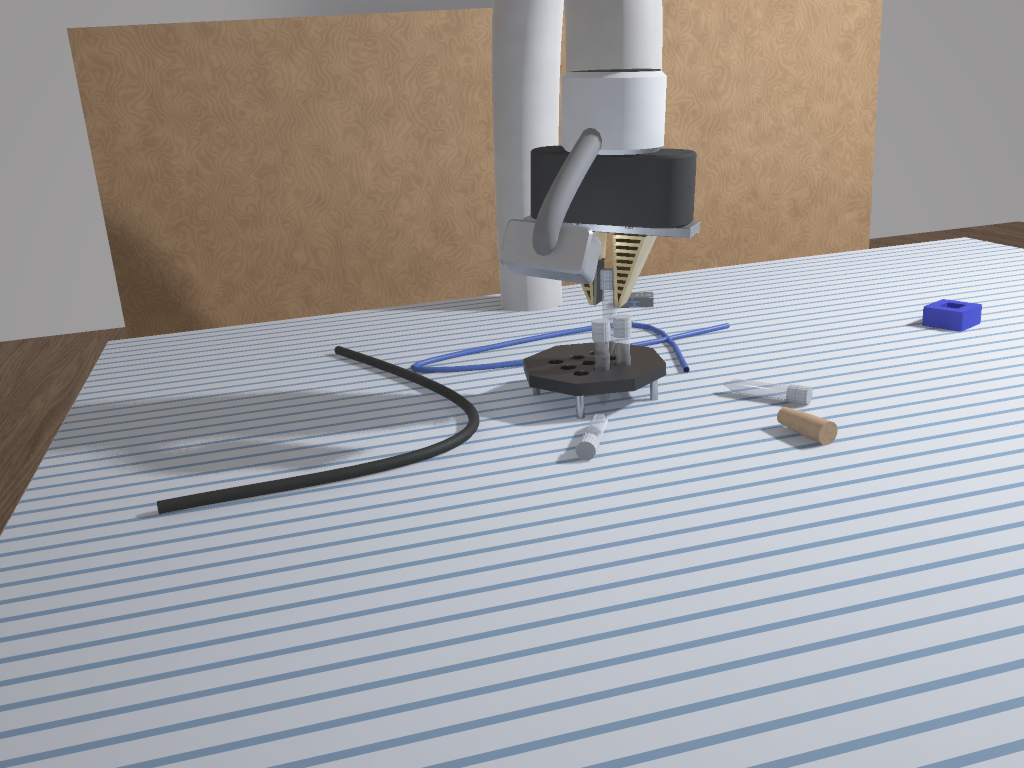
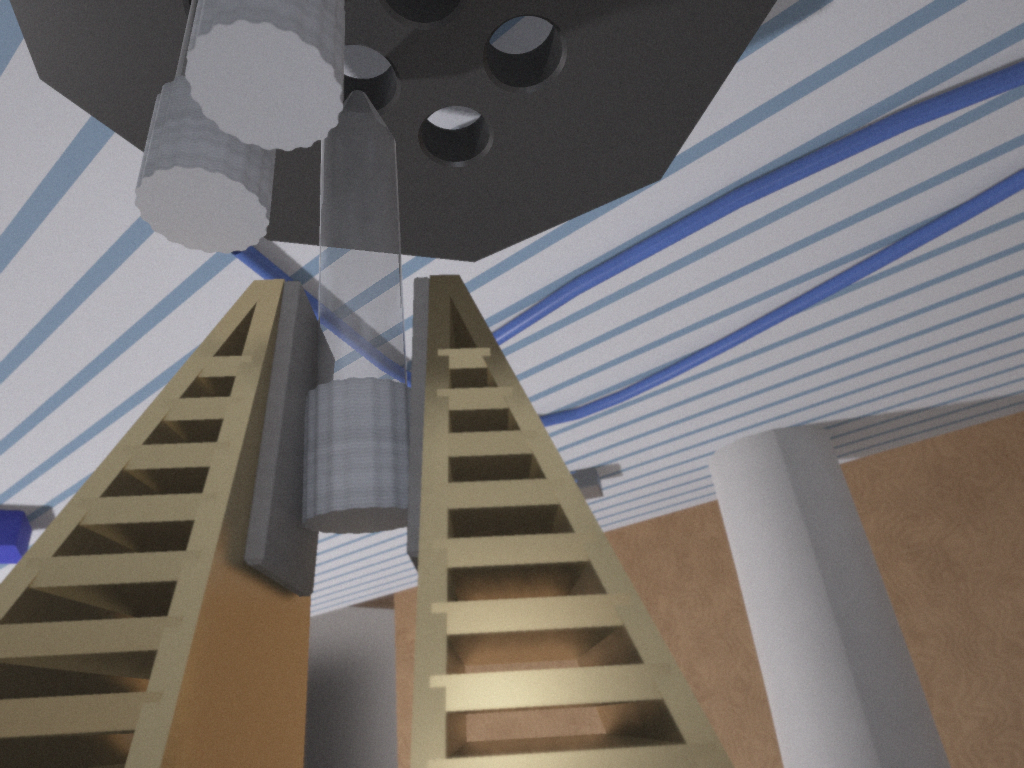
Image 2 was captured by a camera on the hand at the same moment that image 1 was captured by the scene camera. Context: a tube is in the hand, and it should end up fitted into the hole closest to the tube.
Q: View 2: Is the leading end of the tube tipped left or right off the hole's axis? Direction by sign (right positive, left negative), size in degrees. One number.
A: -1
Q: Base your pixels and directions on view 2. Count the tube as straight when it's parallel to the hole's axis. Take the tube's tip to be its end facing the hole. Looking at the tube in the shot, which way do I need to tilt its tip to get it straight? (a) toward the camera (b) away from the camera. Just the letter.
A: b
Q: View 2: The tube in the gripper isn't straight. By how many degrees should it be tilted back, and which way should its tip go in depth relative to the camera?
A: 4°, tip away from the camera
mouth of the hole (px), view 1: [609, 358]
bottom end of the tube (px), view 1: [609, 354]
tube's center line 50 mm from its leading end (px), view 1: [609, 275]
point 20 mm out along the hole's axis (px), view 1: [608, 327]
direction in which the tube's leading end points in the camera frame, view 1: [0.03, 0.97, 0.24]
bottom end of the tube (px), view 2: [358, 97]
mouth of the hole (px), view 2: [358, 83]
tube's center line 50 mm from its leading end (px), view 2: [364, 478]
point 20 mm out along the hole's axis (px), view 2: [357, 198]
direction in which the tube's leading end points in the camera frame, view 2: [-0.11, -0.91, 0.40]
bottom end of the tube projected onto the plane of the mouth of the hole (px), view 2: [358, 84]
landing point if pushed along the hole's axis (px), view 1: [609, 358]
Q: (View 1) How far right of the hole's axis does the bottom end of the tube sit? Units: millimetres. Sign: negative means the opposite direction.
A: +0.1
